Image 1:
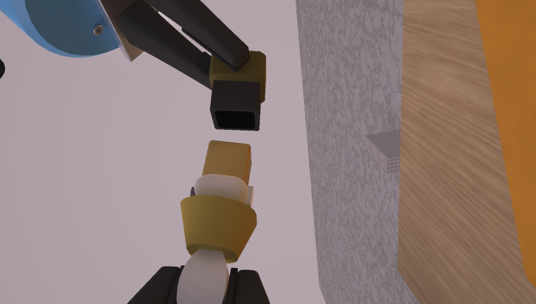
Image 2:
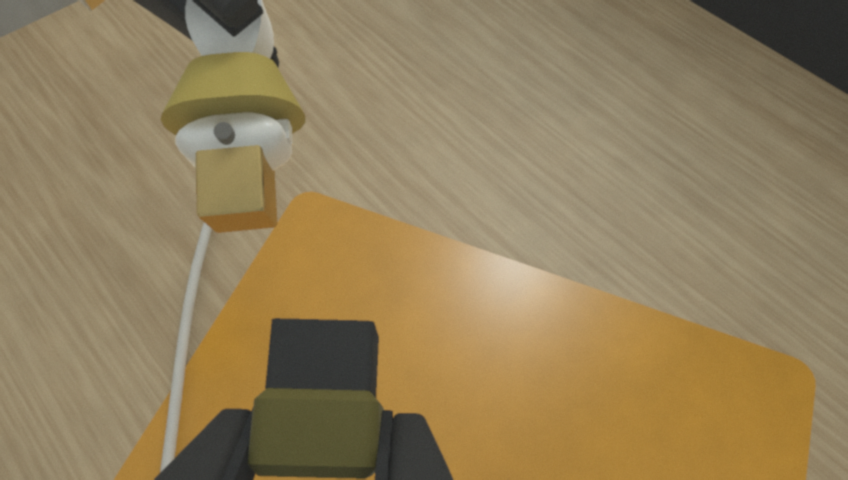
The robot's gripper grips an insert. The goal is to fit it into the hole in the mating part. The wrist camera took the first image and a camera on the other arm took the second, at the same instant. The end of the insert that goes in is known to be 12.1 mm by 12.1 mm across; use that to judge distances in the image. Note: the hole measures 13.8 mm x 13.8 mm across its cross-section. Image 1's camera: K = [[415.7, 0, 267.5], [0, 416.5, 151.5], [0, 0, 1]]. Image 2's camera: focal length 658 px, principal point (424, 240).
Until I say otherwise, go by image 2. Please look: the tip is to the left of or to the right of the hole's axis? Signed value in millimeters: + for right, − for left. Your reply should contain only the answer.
-17

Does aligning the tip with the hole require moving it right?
yes

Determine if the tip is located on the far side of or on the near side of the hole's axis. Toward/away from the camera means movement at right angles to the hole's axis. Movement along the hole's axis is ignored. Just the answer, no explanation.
far side

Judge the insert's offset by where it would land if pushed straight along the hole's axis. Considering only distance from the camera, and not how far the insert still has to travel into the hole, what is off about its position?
It is too far from the camera

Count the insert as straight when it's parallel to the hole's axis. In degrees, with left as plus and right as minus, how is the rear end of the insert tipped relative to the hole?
+8°

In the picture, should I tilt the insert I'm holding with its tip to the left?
Yes

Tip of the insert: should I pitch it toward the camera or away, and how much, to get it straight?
Toward, 3°

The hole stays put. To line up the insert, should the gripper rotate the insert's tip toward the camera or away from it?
Rotate the tip 3° toward the camera.

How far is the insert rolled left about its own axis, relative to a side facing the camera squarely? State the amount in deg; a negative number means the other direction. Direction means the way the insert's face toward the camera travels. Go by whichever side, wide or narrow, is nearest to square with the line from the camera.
+14
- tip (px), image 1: (231, 151)
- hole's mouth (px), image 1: (235, 120)
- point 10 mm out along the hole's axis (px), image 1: (233, 145)
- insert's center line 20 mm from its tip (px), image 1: (219, 214)
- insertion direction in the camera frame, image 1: [0.04, -0.92, 0.38]
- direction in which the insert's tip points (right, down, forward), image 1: [0.12, -0.86, 0.49]
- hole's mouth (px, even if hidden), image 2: (328, 328)
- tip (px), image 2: (239, 222)
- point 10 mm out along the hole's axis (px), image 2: (332, 273)
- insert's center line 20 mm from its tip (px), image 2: (235, 122)
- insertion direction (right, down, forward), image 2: [-0.02, 0.95, -0.31]
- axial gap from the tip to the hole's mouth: 20 mm
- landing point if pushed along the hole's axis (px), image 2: (226, 327)
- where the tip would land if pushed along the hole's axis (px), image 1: (236, 94)

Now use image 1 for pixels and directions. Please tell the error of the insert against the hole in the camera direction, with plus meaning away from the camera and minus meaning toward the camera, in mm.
-18 mm

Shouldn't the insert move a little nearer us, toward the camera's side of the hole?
No
